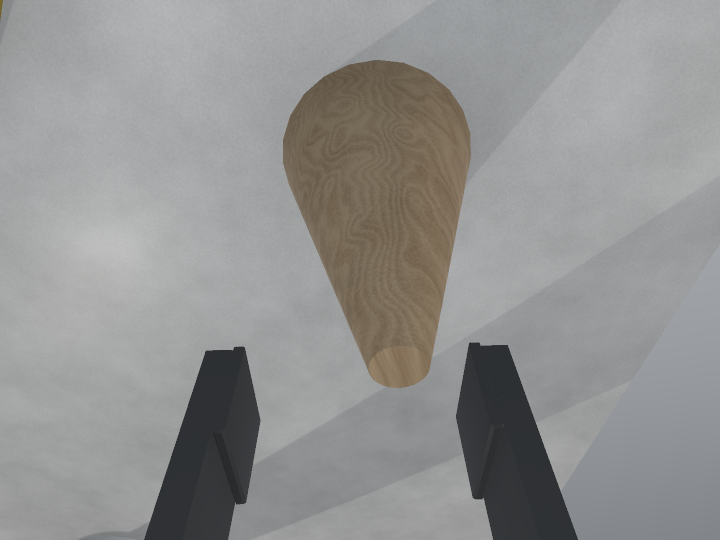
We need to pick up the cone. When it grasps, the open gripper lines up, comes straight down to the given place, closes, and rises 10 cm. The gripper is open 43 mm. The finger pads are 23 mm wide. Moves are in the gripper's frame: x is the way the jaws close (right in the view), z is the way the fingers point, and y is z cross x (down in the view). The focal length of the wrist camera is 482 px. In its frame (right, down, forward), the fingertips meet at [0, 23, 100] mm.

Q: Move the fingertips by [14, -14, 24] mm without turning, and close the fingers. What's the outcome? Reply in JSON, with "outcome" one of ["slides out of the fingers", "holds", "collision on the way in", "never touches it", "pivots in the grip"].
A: {"outcome": "holds"}

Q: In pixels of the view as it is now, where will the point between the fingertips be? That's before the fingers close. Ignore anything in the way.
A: [416, 259]

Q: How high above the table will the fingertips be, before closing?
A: 81 mm
